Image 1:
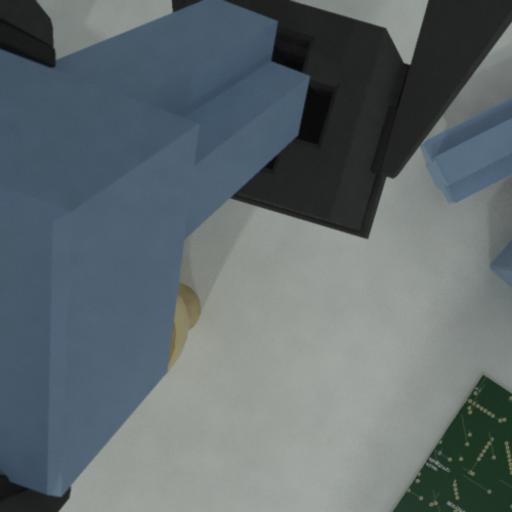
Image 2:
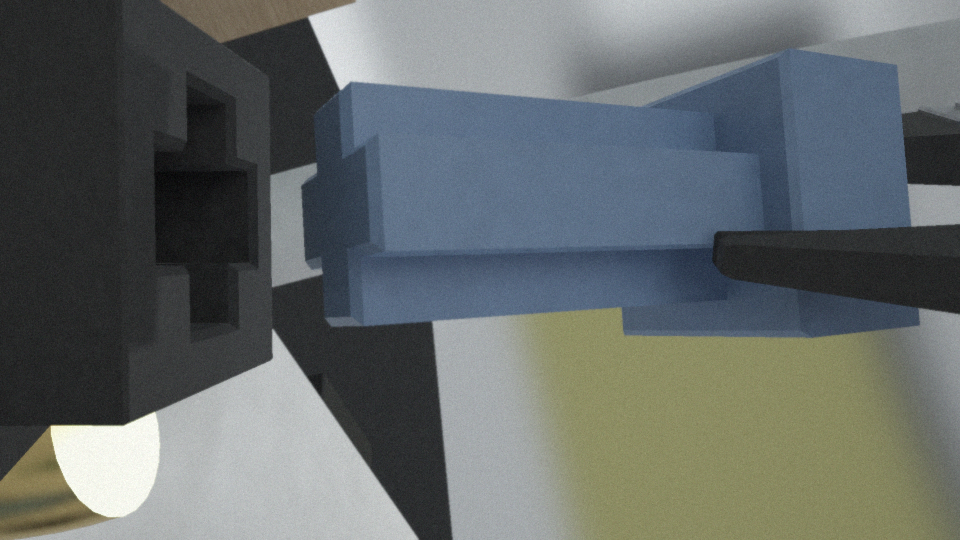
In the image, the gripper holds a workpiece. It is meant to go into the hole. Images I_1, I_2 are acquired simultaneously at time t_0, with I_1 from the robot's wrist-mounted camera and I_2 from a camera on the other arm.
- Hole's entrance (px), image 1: x=261, y=96
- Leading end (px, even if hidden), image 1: x=237, y=78
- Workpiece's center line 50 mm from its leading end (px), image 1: x=72, y=183
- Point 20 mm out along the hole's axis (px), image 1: x=225, y=69
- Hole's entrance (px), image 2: x=214, y=211
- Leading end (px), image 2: x=331, y=210
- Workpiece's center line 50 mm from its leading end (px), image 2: x=658, y=211
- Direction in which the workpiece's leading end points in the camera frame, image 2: [-0.88, 0.03, -0.47]
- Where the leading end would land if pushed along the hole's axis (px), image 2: x=214, y=211
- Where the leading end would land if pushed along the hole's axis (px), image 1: x=261, y=96

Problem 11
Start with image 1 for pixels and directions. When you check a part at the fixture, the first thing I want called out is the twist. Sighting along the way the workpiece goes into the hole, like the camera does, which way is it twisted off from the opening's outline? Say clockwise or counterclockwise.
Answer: clockwise

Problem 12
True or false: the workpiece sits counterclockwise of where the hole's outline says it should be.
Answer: False.

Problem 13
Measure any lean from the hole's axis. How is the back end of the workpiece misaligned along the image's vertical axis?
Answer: Tilted down

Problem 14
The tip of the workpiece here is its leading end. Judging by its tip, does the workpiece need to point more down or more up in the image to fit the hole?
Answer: down

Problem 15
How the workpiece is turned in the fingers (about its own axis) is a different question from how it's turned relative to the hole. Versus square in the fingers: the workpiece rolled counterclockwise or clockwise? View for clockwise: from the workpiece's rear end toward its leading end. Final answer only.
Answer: Clockwise

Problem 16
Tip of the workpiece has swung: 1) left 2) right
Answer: 2
